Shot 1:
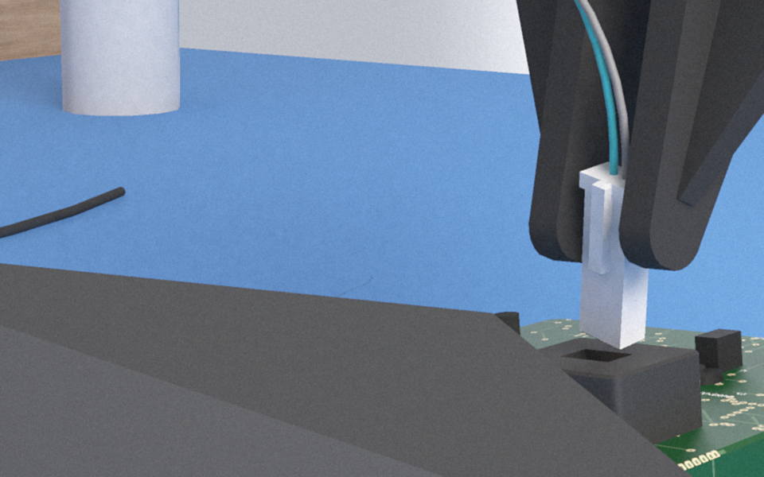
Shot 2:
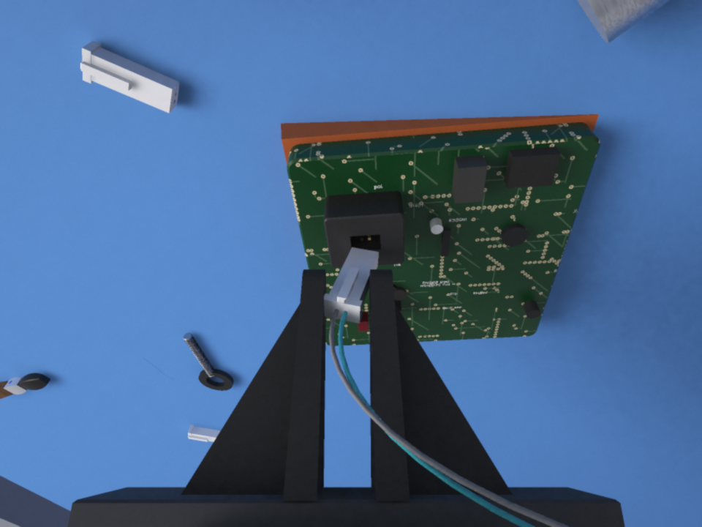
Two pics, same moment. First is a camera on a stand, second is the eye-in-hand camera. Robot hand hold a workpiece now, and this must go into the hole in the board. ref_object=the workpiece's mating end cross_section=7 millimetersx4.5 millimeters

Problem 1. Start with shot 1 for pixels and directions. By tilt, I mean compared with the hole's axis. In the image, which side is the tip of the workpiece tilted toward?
Left
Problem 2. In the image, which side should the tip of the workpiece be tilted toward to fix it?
Right
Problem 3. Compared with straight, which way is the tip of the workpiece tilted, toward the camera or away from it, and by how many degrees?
Away from the camera, 17°
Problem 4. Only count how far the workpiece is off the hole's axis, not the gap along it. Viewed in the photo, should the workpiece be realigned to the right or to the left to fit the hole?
Left
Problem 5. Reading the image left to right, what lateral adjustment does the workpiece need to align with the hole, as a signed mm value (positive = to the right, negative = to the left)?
-2.0 mm
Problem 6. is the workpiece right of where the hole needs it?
yes
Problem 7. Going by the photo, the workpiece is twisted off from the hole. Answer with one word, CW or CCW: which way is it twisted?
CW
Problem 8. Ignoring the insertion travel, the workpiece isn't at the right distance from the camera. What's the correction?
Bring it closer to the camera.
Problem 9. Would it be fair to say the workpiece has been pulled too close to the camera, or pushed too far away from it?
pushed
